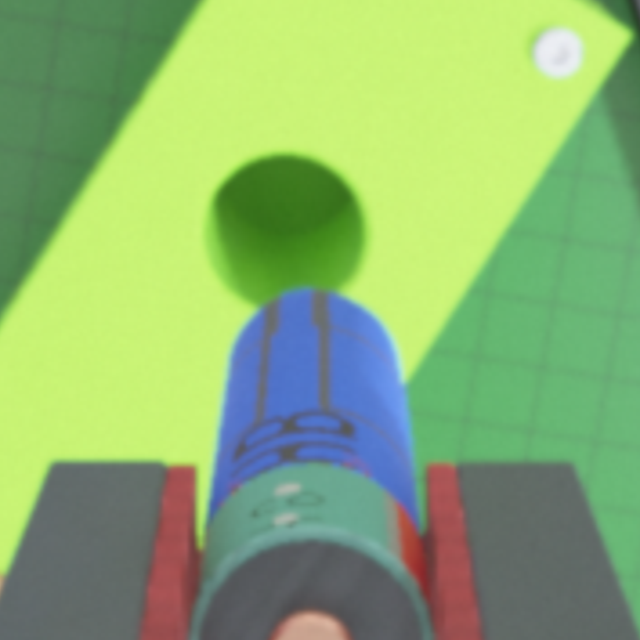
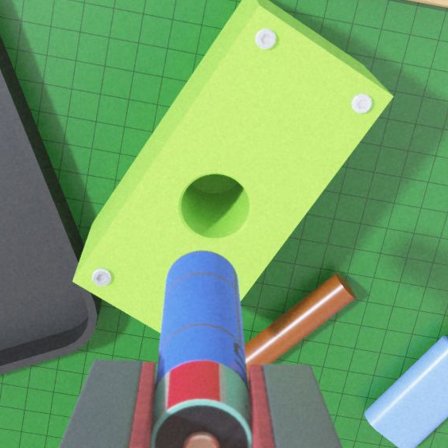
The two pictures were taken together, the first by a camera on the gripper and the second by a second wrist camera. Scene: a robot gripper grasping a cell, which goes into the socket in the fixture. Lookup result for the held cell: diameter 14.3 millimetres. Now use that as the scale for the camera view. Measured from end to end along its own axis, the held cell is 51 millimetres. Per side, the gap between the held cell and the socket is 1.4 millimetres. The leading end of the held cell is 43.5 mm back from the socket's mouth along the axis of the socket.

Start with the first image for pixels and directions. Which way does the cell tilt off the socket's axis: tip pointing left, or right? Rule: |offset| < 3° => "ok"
ok
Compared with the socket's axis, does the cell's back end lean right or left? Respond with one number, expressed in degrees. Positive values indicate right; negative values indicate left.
0
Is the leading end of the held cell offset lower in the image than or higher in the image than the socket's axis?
Lower
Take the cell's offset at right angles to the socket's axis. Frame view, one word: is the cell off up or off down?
down
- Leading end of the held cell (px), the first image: (313, 373)
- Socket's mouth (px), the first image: (284, 233)
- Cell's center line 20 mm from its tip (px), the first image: (312, 460)
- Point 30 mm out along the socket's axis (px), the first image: (277, 316)
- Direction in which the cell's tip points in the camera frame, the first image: [0.00, -0.09, 1.00]
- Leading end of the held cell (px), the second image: (202, 282)
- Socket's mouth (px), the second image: (215, 207)
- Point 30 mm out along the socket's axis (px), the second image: (217, 258)
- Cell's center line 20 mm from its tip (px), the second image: (201, 334)
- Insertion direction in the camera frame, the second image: [0.00, -0.28, 0.96]
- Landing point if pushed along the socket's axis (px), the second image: (202, 203)
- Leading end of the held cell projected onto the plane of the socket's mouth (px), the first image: (314, 241)
